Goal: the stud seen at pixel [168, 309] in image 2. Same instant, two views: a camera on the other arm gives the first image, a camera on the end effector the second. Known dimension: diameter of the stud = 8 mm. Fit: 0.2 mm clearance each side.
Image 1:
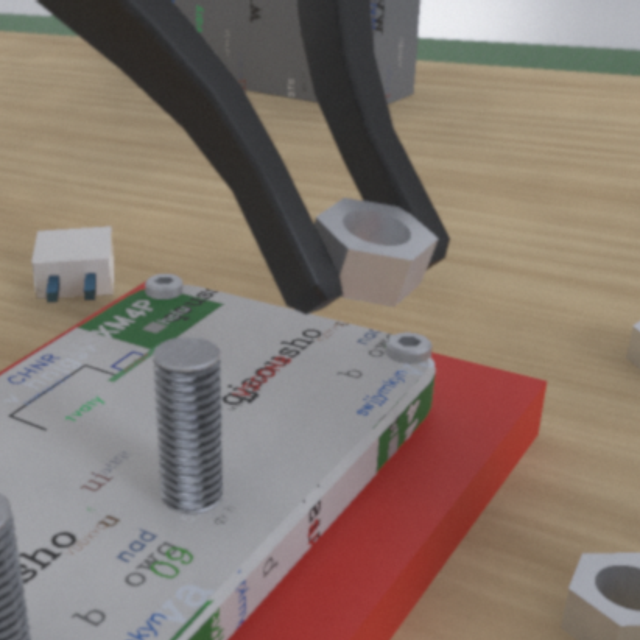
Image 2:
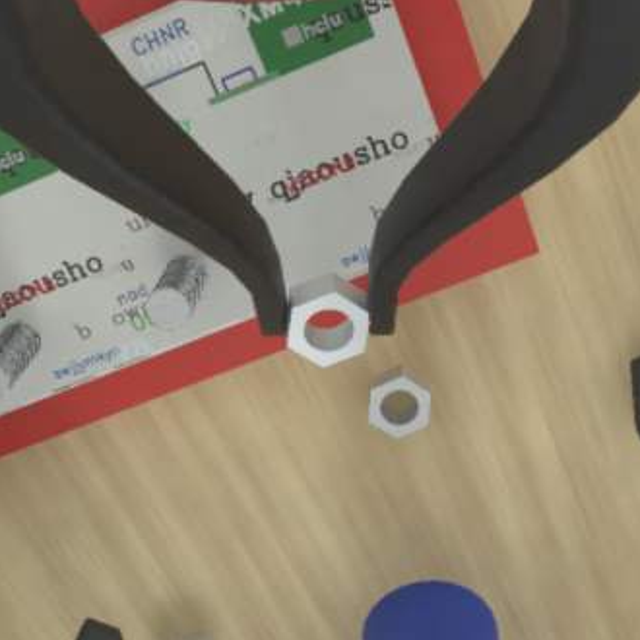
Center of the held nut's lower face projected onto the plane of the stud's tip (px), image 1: (360, 286)
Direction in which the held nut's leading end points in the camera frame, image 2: [-0.10, -0.63, 0.77]
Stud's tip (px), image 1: (186, 351)
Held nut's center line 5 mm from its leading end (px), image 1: (372, 240)
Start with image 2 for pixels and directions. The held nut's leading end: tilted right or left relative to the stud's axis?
Left
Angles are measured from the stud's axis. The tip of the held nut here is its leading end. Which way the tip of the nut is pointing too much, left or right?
It points too much to the left.
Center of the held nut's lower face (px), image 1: (361, 274)
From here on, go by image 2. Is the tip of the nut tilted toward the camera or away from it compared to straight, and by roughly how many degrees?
Toward the camera, 11°
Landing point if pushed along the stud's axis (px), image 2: (326, 305)
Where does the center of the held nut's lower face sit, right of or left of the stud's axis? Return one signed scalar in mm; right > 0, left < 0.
25
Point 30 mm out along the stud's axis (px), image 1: (176, 88)
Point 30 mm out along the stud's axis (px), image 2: (133, 378)
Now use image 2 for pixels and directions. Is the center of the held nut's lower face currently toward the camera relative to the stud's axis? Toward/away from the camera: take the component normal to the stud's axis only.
Yes
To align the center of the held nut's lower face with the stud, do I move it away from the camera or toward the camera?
Away
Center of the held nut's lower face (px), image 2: (325, 308)
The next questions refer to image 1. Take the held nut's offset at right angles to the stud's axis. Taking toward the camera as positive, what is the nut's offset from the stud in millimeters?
-17 mm
